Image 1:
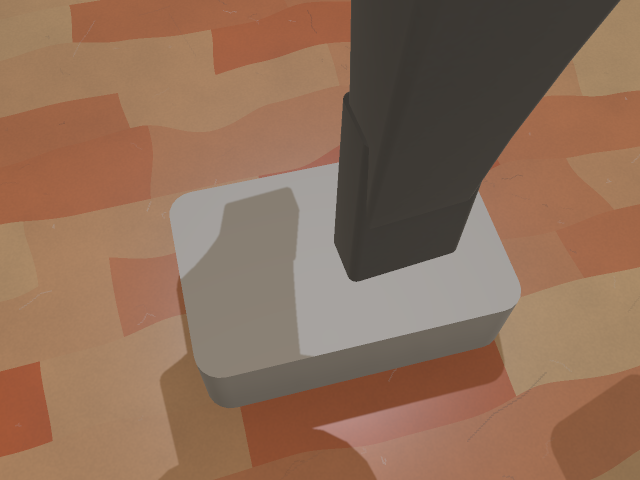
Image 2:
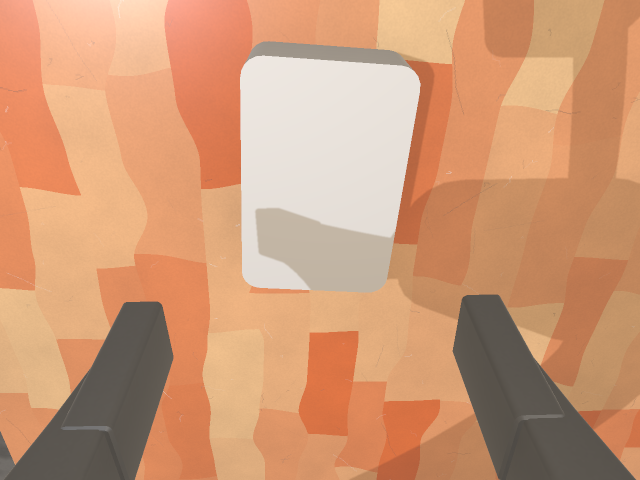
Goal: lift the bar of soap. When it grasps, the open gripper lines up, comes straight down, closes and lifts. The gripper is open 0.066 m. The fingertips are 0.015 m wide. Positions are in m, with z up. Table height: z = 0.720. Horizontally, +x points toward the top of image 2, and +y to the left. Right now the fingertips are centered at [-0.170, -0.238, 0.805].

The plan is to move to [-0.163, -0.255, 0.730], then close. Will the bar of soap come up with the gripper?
No.
